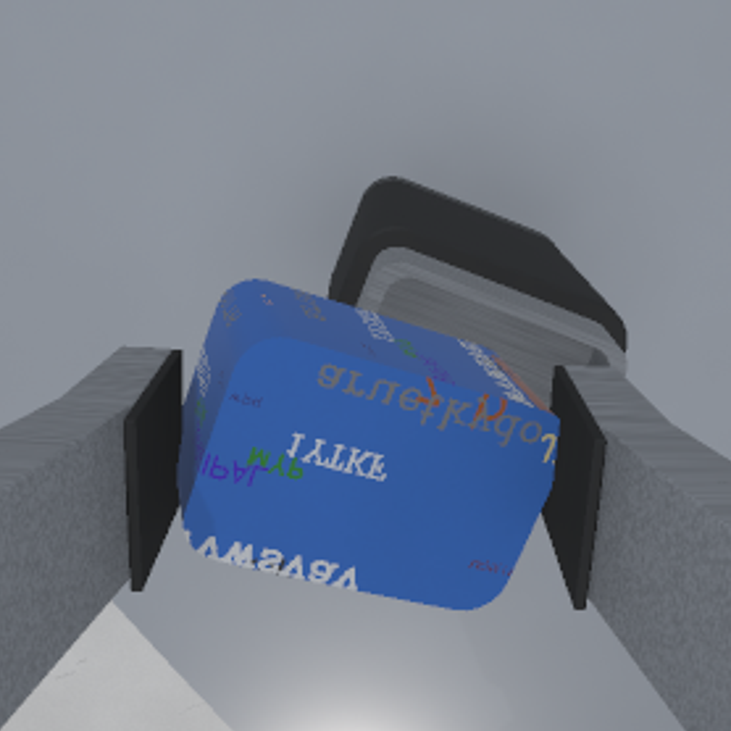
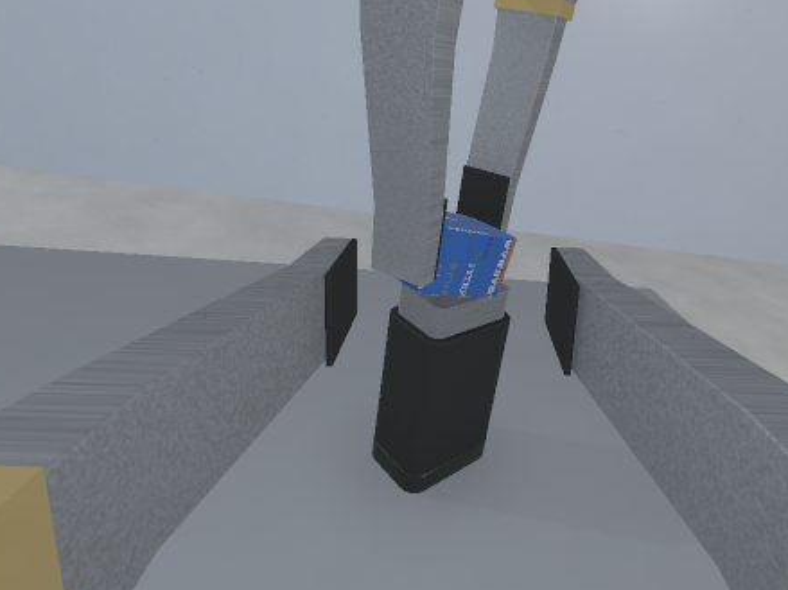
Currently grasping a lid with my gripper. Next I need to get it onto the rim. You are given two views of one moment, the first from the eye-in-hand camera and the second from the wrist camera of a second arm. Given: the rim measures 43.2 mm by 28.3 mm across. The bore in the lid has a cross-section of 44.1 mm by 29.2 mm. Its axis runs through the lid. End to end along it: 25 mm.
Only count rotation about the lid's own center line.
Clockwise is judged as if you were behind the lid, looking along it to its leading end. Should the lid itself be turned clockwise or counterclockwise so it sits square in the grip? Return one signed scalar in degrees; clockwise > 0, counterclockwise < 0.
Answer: -18.6

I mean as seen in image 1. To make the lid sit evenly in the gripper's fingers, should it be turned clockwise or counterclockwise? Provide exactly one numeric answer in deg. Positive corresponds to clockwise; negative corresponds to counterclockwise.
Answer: -18.6

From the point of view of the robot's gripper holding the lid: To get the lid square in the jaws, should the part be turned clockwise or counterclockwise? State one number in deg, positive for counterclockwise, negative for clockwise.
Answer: 18.6

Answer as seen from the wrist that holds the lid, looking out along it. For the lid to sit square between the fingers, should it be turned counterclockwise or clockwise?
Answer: counterclockwise
